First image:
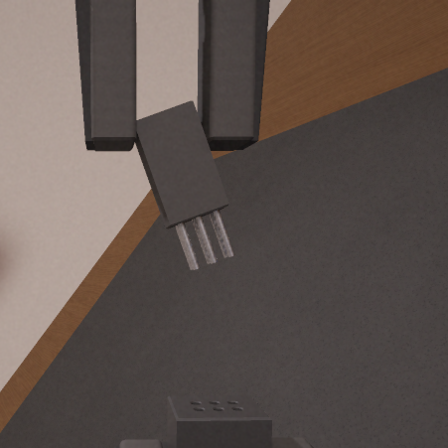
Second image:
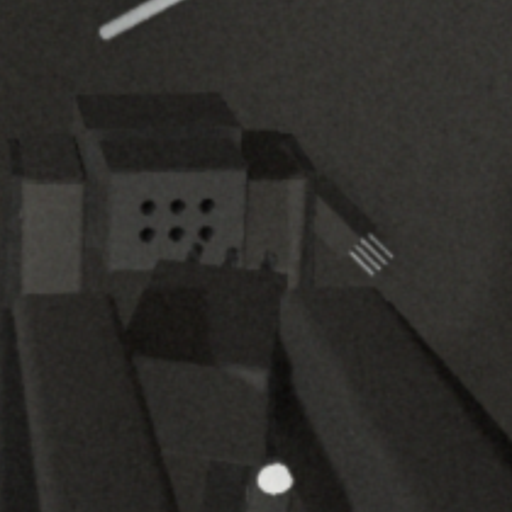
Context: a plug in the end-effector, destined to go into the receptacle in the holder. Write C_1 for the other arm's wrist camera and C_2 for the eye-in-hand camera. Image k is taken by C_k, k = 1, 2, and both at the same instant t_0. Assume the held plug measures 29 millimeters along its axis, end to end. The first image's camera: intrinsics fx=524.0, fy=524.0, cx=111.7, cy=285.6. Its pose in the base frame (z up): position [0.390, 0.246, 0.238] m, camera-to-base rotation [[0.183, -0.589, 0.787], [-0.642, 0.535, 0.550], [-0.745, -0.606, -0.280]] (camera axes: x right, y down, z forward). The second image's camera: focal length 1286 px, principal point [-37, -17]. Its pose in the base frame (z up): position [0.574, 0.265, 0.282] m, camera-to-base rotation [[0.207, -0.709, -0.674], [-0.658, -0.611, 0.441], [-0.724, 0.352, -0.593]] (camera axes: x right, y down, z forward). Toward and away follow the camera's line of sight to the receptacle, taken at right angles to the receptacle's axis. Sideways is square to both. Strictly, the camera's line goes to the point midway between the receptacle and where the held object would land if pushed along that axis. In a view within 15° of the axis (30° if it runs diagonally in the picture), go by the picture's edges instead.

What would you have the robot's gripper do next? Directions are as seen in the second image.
Swing the plug's back end 16 degrees to the right and 13 degrees away from the viewer, pivoting on its leading end. Shift the plug 2.9 mm to the left and 5.5 mm away from the viewer. Then slide it straight in.
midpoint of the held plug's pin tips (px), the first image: [212, 262]
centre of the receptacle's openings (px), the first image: [216, 405]
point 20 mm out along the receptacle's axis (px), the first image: [218, 298]
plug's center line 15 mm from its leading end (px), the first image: [186, 188]
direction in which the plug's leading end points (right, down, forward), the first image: [0.34, 0.94, 0.03]
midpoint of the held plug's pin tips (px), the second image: [232, 270]
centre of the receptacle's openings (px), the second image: [177, 220]
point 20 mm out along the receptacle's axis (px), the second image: [214, 299]
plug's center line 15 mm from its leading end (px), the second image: [213, 332]
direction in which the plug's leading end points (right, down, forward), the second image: [0.31, -0.15, 0.94]
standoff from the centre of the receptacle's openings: 26.1 mm
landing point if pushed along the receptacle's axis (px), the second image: [180, 171]
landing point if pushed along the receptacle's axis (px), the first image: [210, 395]
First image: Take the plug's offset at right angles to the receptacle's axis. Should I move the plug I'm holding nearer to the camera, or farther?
I should move it nearer.
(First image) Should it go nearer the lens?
Yes
